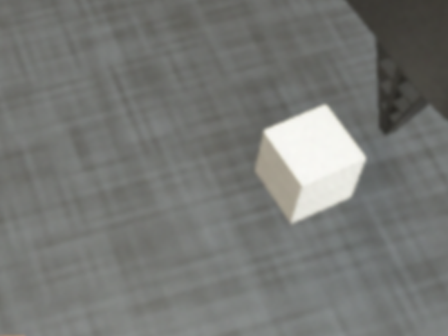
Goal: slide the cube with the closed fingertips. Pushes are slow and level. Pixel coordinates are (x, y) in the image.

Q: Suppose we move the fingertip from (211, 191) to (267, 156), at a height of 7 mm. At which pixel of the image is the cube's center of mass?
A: (308, 164)

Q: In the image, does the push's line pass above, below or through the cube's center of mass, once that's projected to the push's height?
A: Above it

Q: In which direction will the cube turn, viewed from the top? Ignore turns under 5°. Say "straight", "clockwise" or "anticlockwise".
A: clockwise
